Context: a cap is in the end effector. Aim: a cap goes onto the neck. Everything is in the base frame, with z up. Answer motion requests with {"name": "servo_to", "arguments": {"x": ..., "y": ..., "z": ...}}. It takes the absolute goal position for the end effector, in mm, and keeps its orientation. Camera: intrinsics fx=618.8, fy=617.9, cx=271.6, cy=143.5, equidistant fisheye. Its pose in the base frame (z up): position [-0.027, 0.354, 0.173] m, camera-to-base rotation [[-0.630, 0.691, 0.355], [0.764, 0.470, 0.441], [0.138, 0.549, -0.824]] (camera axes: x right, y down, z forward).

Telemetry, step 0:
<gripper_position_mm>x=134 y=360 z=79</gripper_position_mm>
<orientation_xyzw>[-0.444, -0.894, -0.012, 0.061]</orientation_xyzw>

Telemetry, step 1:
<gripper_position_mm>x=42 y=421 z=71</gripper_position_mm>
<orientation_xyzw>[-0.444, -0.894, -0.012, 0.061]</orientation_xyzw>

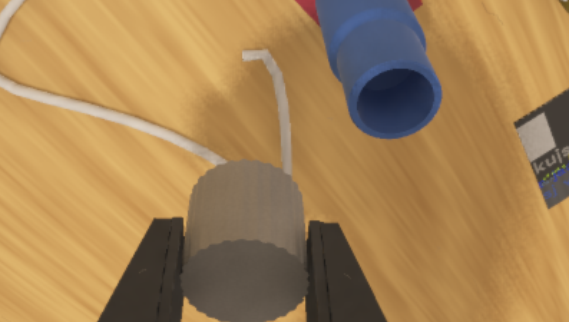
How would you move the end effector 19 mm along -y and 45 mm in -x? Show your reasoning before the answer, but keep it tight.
Now at x=42 y=421 z=71
Move by x=-45 y=-19 z=0
x: 42 - 45 = -3
y: 421 - 19 = 402
z: 71 + 0 = 71
Answer: {"name": "servo_to", "arguments": {"x": -3, "y": 402, "z": 71}}
